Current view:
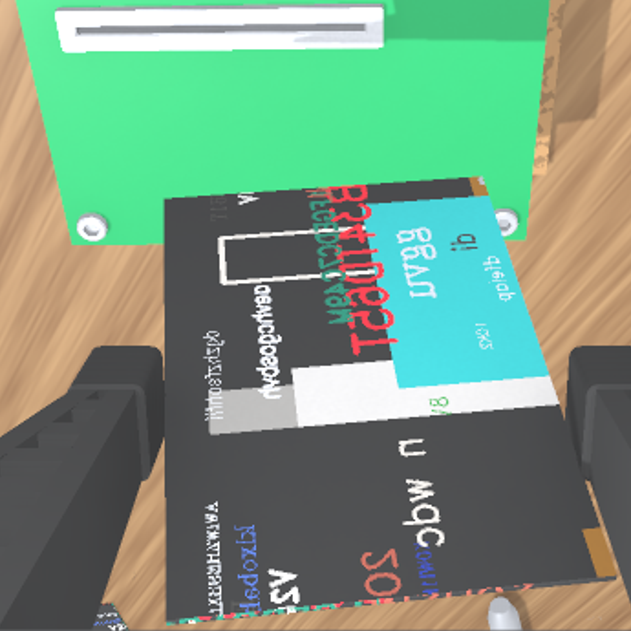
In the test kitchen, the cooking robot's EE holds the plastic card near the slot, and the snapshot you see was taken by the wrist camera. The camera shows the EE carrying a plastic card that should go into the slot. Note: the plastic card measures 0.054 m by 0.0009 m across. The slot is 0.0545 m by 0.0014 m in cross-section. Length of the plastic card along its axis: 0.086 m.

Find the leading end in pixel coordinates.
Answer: (324, 188)
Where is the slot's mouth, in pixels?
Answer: (220, 29)
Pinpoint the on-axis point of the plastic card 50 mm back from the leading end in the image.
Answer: (359, 392)
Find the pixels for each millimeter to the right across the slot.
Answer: 5.4
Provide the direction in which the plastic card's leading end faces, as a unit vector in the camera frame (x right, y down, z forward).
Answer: [-0.12, -0.70, 0.71]
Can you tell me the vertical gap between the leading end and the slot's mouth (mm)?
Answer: 41 mm
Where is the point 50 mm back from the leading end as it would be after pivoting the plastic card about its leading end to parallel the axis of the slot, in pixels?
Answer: (316, 396)
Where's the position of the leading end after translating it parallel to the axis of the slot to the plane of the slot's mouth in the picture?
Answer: (329, 65)
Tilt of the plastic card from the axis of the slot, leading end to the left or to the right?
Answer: Left
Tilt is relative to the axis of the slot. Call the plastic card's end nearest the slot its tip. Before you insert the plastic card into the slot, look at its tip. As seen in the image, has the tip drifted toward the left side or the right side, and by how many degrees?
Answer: The left side, 7 degrees
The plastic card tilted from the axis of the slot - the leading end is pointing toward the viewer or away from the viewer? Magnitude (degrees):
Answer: Away, 2 degrees
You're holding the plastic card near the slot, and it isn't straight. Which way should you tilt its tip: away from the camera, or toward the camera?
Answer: toward
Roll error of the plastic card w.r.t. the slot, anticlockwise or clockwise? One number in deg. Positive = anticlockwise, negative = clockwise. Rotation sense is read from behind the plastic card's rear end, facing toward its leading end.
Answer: -1
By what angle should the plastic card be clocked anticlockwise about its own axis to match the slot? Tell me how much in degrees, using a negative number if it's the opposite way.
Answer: 1
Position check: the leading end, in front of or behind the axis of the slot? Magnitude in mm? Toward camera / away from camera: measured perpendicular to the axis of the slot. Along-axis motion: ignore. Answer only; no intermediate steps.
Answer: Behind, 4 mm
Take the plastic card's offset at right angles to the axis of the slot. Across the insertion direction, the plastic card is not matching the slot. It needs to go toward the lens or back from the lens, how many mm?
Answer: Toward the lens, 4 mm.
